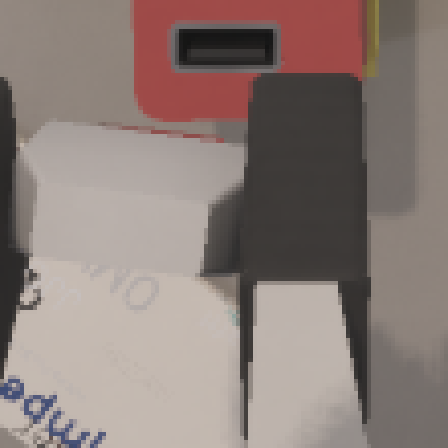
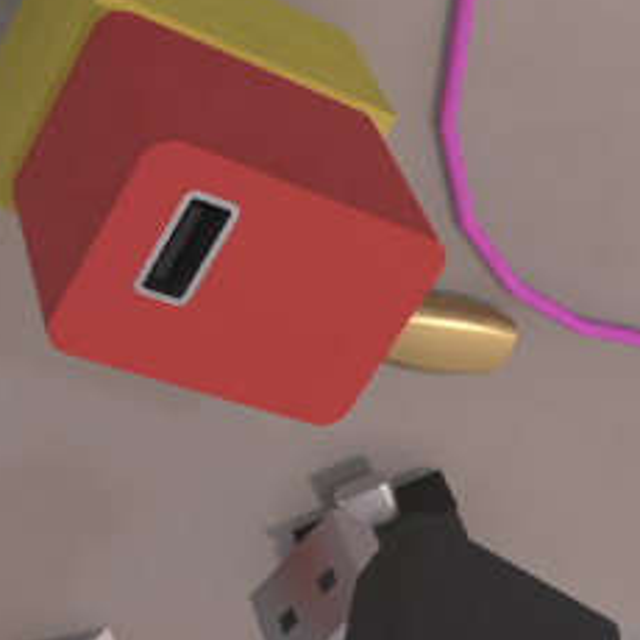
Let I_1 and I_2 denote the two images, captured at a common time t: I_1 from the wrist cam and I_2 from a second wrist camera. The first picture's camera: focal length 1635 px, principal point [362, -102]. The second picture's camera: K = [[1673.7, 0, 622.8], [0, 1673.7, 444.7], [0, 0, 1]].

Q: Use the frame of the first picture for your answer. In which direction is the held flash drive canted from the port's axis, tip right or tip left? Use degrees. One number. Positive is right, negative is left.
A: -3
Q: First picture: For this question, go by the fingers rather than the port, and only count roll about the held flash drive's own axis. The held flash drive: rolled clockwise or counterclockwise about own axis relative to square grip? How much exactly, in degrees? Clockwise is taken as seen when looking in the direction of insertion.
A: 8° clockwise
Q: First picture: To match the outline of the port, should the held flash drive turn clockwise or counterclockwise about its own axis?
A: Counterclockwise
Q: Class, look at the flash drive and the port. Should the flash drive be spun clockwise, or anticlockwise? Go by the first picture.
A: anticlockwise
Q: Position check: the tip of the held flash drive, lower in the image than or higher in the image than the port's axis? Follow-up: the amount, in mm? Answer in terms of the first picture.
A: 0.3 mm higher
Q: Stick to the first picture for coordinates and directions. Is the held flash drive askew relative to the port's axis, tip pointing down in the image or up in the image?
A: Down
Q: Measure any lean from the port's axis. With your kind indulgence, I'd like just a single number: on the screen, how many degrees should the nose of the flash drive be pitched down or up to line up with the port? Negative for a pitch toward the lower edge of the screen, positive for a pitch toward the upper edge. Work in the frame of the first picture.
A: +5°
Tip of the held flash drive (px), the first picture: [158, 153]
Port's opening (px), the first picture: [225, 47]
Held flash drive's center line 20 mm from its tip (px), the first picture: [135, 198]
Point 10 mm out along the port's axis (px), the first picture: [216, 64]
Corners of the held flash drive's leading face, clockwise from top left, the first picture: [98, 121], [224, 137], [218, 184], [92, 168]
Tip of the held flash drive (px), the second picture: [308, 558]
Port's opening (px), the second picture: [186, 249]
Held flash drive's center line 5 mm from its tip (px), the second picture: [325, 600]
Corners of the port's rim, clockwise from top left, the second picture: [192, 196], [233, 211], [180, 299], [140, 286]
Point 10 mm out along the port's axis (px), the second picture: [205, 301]
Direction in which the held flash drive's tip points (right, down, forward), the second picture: [-0.40, -0.69, 0.61]
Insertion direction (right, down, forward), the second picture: [-0.38, -0.63, 0.68]
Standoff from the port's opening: 50.5 mm
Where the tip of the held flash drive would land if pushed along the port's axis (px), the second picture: [192, 243]
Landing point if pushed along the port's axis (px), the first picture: [219, 45]
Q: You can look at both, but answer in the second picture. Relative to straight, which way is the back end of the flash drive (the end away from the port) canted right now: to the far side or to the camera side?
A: Far side
